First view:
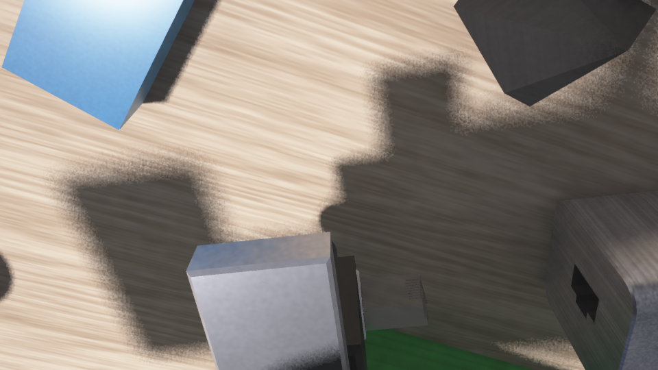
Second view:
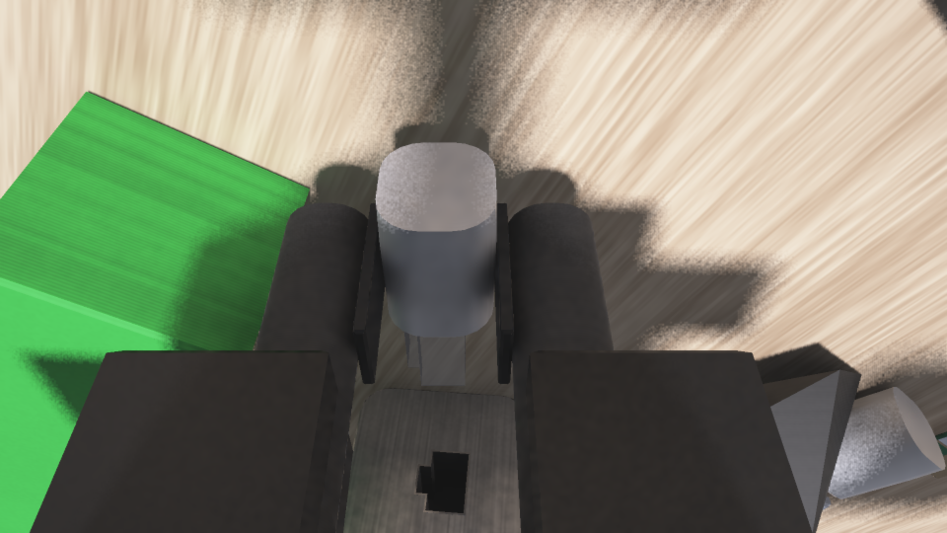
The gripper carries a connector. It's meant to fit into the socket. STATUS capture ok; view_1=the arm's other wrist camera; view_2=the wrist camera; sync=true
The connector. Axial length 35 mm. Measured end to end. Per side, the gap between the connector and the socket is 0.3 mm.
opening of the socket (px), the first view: (584, 292)
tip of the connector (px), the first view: (423, 298)
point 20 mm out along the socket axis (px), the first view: (497, 300)
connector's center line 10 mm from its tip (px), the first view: (382, 302)
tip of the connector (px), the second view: (444, 355)
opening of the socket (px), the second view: (447, 481)
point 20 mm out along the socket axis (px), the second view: (445, 428)
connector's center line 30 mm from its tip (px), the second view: (438, 213)
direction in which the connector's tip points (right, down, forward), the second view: [0.00, 0.68, 0.74]
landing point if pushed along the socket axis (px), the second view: (449, 466)
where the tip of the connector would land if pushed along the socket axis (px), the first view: (578, 283)
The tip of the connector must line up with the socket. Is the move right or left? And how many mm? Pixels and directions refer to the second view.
0 mm
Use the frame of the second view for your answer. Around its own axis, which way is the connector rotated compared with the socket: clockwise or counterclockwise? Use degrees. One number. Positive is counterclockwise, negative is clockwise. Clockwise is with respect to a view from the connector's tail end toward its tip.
5
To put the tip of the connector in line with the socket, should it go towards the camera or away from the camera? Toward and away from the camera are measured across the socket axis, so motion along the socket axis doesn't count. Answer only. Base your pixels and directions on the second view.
towards
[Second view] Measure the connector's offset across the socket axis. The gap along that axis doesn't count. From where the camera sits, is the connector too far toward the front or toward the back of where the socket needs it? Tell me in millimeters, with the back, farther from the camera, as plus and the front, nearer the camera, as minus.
+3 mm
